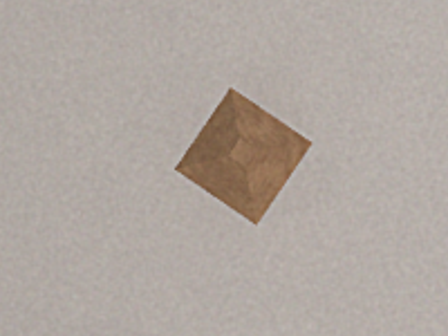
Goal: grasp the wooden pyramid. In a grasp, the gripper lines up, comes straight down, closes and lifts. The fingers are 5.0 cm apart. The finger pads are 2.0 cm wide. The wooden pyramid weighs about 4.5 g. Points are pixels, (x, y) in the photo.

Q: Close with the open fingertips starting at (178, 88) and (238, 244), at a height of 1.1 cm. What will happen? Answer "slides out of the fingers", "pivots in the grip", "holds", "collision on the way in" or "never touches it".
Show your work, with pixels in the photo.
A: Way in: clear.
The fingers overlap it by 0.9 cm from their tips.
They meet a corner or a slope.
That's too steep for friction to hold.
Answer: slides out of the fingers
